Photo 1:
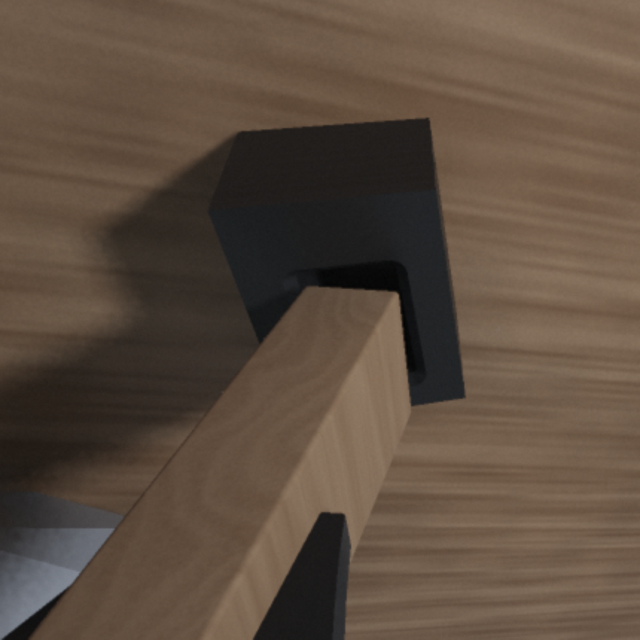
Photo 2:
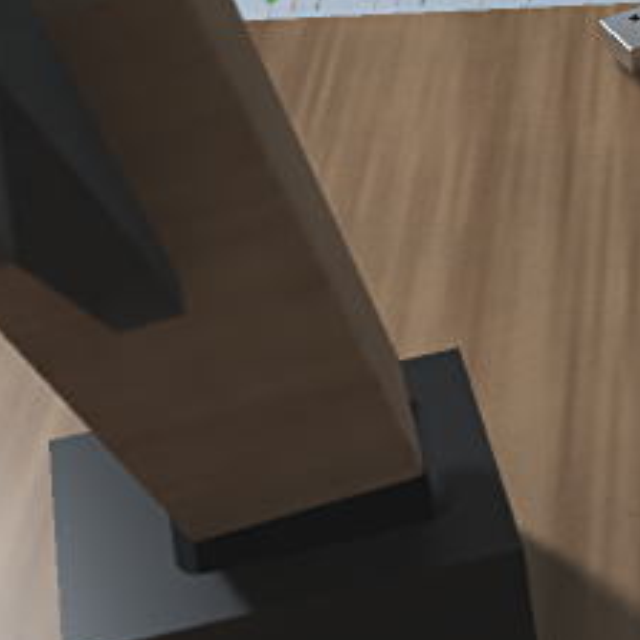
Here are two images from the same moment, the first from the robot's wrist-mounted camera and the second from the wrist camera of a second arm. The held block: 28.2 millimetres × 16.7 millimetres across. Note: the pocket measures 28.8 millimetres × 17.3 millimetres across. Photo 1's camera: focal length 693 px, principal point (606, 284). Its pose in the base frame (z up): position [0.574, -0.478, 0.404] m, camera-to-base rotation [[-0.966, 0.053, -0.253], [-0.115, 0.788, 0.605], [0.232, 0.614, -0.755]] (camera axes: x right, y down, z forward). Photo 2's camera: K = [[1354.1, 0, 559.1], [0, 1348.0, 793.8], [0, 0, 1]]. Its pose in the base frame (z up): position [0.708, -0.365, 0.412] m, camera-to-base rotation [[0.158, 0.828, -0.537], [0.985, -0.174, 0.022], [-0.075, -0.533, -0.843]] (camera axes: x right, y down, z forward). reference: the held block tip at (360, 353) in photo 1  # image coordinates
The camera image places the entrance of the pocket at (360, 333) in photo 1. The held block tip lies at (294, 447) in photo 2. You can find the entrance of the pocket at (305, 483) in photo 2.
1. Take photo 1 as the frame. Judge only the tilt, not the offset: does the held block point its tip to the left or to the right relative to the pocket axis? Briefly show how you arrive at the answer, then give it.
Tip at (360, 353)
50 mm back along its center line: (227, 591)
If it were straight, that would be at (347, 614)
The difference has a component of 121.5 px to the left
At about 8.58 px/mm, that's 121.5 / 8.58 = 14.2 mm
Its back end leans asin(14.2 / 50) = 16° that way, so its tip points to the right
=> Right
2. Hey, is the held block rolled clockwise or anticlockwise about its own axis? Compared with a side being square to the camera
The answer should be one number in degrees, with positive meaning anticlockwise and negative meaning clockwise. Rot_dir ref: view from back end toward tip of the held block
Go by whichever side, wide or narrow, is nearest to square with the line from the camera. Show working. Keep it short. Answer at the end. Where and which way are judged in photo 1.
Across its tip, its midline runs from (315, 350) to (405, 356)
Square to the camera, that would run from (318, 333) to (401, 373)
So it's rolled about 29° anticlockwise
=> 29
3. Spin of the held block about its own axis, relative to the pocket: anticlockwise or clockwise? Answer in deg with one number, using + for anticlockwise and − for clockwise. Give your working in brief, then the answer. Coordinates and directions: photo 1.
Across its tip, its midline runs from (315, 350) to (405, 356)
Matched to the pocket, that would run from (316, 352) to (405, 354)
So it's rolled about 3° clockwise
=> -3
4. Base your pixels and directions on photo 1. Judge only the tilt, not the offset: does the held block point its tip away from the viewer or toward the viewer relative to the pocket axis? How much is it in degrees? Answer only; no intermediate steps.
Away, 5 degrees
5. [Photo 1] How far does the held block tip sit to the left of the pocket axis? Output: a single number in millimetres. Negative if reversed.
-0.2
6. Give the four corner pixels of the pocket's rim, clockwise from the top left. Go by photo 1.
(293, 279), (395, 268), (417, 378), (329, 391)
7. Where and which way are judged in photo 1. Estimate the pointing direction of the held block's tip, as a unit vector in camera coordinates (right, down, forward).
[0.03, -0.51, 0.86]
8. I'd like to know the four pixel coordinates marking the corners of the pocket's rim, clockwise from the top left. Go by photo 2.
(179, 462), (410, 408), (438, 506), (193, 564)
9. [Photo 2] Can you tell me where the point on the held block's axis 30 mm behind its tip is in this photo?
(188, 285)
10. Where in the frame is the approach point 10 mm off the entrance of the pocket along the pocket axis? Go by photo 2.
(284, 419)
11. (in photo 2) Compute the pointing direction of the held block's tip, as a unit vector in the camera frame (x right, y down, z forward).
[0.15, 0.26, 0.95]
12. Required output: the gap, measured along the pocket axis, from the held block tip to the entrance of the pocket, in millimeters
5.6 mm
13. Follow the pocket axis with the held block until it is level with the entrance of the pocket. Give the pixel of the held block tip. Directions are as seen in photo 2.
(306, 482)
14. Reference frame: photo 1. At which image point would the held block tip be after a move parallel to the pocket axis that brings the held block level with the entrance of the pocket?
(361, 333)
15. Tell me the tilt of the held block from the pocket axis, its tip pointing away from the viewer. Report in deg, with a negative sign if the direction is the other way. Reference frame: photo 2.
15
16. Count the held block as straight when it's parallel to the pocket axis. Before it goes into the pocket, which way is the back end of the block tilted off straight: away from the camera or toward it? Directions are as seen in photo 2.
The back end is tilted 15° toward the camera.
